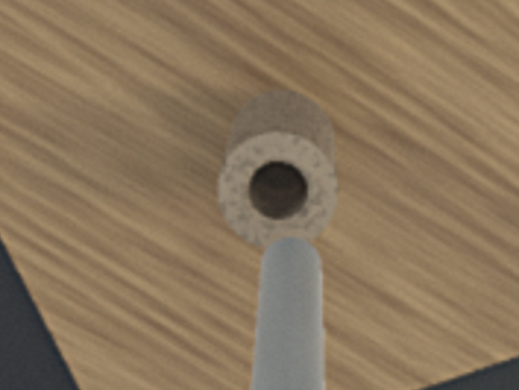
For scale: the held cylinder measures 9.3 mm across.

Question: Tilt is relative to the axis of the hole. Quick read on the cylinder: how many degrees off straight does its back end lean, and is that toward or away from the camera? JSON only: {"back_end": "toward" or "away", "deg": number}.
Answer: {"back_end": "away", "deg": 3}

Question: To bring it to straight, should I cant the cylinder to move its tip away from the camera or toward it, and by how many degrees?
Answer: Tip away from the camera, 3°

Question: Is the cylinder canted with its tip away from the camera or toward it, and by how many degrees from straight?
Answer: Tip toward the camera, 3°

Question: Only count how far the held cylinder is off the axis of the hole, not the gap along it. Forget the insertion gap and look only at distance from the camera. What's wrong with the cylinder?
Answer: Too far from the camera.

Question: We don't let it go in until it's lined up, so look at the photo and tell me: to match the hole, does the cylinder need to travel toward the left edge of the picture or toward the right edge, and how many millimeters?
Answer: Toward the left edge, 2.7 mm

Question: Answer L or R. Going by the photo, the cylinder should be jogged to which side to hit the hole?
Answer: L

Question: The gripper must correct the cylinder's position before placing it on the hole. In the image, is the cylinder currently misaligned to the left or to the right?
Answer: To the right
